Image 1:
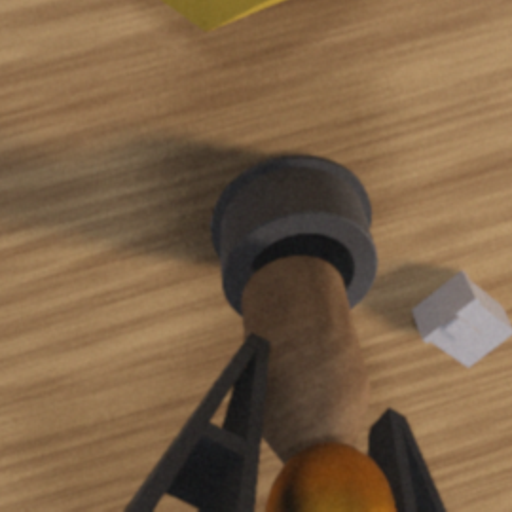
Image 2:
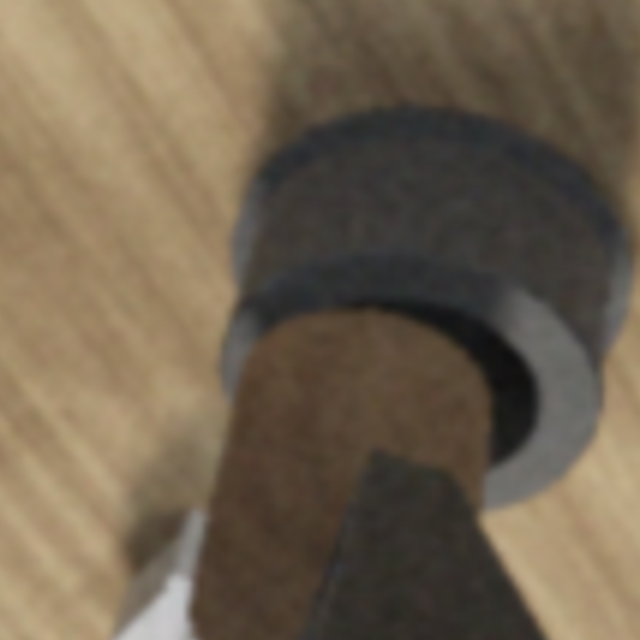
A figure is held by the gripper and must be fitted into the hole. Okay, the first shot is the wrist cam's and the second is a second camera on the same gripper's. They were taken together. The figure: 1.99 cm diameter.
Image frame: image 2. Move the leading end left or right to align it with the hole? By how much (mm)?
3.4 mm right

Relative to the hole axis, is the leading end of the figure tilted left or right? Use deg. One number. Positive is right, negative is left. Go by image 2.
-2

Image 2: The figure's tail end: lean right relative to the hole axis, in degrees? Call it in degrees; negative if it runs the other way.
2

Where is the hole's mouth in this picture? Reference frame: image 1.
(301, 275)

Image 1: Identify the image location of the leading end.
(293, 294)

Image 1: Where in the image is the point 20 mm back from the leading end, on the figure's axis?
(307, 383)

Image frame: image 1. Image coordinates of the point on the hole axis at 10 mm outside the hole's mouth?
(308, 316)

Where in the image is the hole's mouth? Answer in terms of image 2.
(408, 396)

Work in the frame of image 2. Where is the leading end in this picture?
(363, 398)

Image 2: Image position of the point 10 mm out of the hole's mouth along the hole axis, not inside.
(392, 488)

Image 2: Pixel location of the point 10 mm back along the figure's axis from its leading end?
(349, 491)

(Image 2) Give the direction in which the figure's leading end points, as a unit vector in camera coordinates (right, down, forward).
[0.04, -0.54, 0.84]

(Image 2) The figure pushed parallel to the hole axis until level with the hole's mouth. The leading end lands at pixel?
(367, 382)

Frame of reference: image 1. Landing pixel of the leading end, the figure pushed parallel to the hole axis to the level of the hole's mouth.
(292, 287)

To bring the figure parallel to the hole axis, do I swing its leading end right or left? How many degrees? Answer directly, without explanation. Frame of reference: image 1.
1 degree right

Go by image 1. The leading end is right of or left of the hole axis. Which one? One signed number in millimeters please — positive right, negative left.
-2.2

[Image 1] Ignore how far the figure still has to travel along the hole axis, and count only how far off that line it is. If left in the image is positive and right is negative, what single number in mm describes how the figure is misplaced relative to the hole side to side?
+2.2 mm

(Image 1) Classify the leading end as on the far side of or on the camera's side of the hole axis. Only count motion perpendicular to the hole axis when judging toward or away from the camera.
far side
